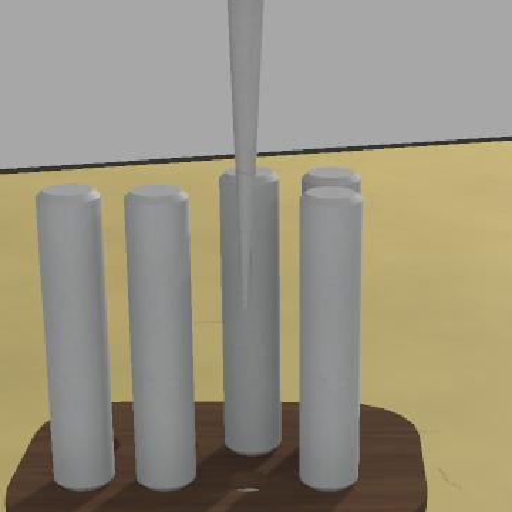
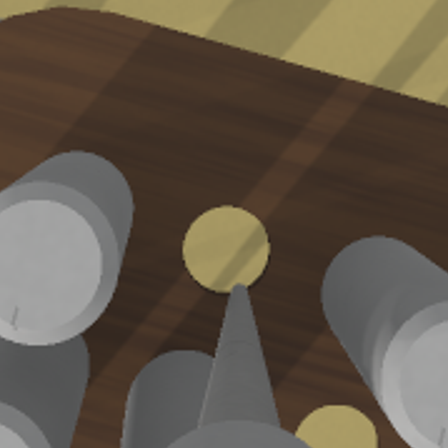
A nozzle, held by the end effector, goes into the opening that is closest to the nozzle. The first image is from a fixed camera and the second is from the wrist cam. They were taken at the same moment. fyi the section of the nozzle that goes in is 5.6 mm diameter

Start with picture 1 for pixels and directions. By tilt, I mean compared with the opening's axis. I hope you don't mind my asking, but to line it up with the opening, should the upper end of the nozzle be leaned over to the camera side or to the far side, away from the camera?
Camera side
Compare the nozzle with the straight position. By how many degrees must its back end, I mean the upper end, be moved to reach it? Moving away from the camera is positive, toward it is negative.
-6°
